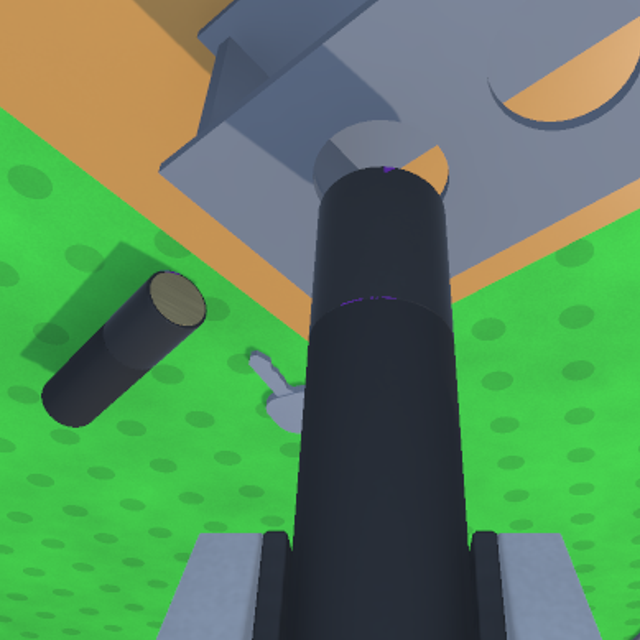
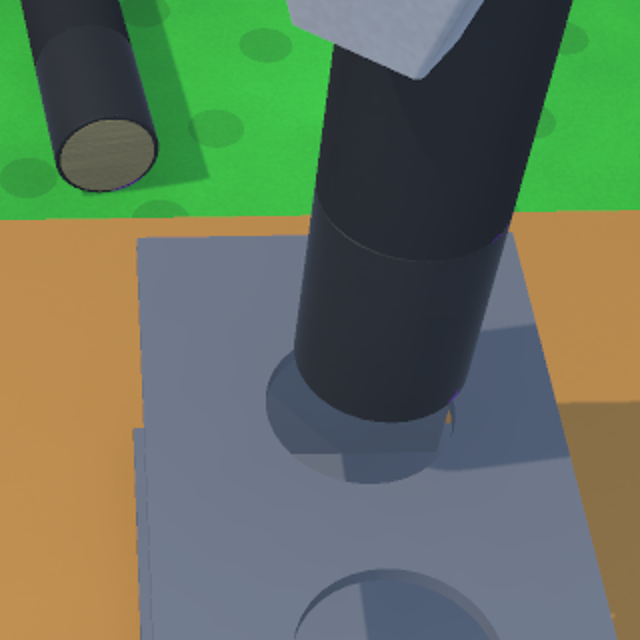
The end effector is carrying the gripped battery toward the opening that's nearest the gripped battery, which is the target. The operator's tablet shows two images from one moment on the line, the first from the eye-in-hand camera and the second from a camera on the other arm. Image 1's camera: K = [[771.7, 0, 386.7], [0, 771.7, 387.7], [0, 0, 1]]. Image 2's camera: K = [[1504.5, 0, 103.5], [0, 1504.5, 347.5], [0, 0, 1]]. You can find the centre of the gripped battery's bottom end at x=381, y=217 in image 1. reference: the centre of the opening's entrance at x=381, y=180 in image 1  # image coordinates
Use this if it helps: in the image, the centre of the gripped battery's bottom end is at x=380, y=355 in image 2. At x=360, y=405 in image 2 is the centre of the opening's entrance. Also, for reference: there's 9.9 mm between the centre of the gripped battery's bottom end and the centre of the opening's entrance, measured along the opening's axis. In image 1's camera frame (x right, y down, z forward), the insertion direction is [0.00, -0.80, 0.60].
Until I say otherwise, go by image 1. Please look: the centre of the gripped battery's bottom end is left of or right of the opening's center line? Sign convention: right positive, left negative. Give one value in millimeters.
0.1
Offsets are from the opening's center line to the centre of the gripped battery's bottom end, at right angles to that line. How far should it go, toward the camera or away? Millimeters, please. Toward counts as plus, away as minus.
-1.2 mm
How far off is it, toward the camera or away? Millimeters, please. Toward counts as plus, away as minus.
+1.2 mm
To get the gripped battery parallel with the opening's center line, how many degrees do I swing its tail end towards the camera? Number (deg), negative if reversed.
1
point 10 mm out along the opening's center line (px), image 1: x=380, y=223
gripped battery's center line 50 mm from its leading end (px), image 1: x=380, y=534
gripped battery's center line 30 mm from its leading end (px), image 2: x=423, y=144
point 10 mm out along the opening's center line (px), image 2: x=372, y=348
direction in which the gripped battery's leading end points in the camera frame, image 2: [0.01, 0.63, 0.77]
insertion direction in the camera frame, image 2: [0.01, 0.63, 0.78]
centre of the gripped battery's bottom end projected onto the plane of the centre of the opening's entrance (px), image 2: x=368, y=411
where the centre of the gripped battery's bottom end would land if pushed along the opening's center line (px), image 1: x=382, y=173
